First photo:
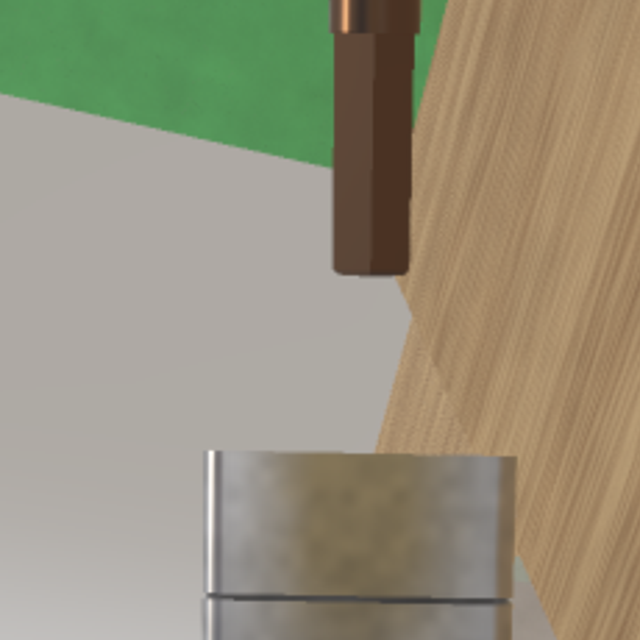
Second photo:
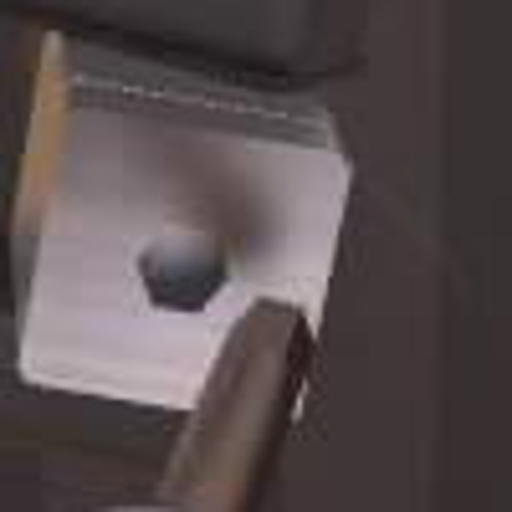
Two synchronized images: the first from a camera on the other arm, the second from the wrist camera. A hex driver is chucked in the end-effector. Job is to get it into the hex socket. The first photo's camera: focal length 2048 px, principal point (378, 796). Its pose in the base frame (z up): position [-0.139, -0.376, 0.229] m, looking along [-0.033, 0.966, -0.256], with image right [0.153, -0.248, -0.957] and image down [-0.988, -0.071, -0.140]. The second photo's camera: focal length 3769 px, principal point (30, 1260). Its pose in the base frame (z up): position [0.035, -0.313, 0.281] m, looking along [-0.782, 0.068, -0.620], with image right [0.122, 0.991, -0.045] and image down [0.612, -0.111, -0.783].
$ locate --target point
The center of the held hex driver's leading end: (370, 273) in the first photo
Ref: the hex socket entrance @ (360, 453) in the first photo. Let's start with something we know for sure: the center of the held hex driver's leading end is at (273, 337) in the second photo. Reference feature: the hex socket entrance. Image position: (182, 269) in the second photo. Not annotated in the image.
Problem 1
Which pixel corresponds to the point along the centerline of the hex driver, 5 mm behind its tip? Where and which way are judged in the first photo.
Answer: (372, 155)

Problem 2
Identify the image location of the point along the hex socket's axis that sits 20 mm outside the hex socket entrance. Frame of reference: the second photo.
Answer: (210, 393)

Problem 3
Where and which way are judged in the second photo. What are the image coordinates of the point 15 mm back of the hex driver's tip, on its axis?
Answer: (239, 423)

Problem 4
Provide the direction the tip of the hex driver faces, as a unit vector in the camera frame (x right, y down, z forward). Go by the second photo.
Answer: [0.15, -0.45, 0.88]

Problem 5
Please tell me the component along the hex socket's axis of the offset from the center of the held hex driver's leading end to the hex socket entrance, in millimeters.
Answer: 7.9 mm

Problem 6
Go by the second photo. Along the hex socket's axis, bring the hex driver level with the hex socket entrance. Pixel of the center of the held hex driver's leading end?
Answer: (260, 290)

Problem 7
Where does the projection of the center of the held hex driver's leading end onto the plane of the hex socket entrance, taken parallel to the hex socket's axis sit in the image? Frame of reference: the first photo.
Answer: (367, 453)

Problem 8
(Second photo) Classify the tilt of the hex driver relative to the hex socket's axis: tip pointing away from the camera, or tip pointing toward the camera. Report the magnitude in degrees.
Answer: away, 4.6°

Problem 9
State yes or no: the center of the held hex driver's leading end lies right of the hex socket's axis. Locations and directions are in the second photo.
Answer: yes

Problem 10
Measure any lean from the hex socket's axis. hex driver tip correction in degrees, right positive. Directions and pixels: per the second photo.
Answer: -8.9

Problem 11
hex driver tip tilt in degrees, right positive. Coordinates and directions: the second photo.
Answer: 8.9

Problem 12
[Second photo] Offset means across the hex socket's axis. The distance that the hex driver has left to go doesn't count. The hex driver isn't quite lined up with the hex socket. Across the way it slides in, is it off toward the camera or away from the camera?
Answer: away

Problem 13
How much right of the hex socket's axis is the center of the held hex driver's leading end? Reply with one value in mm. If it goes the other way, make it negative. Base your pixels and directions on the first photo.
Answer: 0.3

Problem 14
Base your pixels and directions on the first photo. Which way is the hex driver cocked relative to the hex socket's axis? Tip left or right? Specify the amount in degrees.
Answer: right, 0.2°

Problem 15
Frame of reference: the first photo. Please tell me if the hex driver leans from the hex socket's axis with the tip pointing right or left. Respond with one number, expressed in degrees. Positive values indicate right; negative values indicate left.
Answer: 0.2
